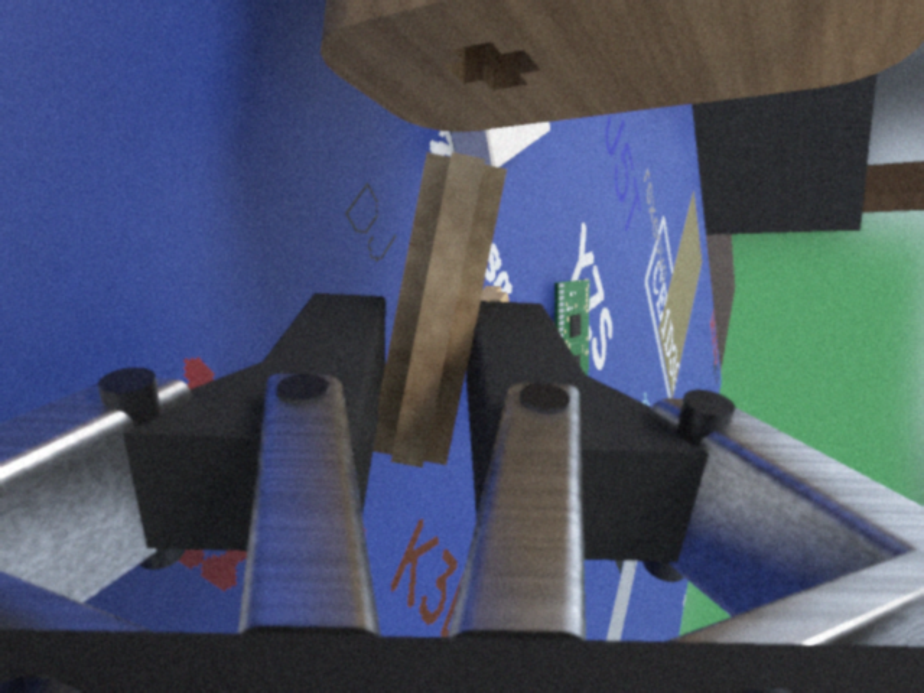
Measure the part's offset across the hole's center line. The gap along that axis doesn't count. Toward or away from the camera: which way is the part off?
Toward the camera
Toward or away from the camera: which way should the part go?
Away from the camera
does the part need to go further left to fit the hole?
no
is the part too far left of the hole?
yes
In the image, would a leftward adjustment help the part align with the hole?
No
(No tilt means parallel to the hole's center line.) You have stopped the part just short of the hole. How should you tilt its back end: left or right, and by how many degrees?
Right, 6.1°
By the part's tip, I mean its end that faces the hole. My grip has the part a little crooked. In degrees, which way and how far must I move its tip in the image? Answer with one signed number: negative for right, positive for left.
6.1°
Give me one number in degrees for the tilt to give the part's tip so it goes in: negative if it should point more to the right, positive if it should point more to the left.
+6.1°
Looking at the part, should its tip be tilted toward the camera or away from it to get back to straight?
away
